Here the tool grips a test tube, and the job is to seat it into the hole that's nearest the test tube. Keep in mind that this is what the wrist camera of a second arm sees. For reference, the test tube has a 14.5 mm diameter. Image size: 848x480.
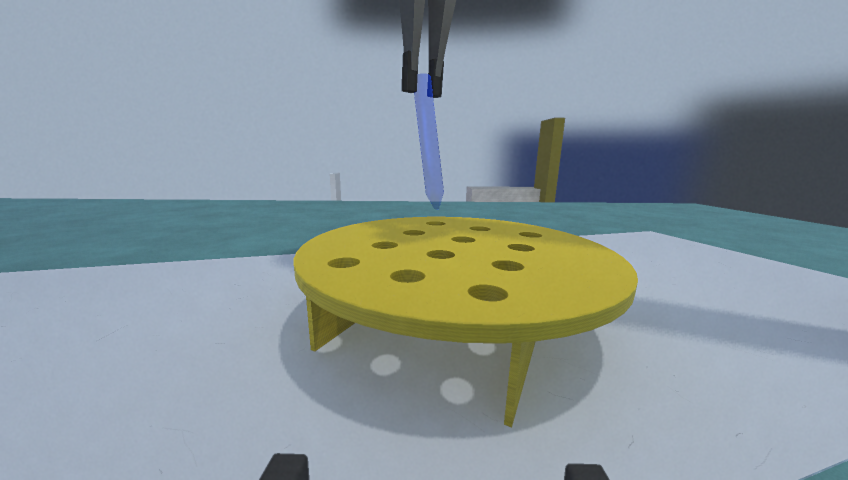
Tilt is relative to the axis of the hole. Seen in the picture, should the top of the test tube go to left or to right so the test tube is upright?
right
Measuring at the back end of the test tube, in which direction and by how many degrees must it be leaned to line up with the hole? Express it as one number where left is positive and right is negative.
-8°
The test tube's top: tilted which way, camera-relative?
Away from the camera.
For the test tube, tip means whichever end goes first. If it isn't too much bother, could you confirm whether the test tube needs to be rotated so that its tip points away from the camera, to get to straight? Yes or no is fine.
Yes
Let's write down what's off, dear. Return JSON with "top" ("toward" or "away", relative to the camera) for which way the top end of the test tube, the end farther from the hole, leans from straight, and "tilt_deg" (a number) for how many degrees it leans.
{"top": "away", "tilt_deg": 11}
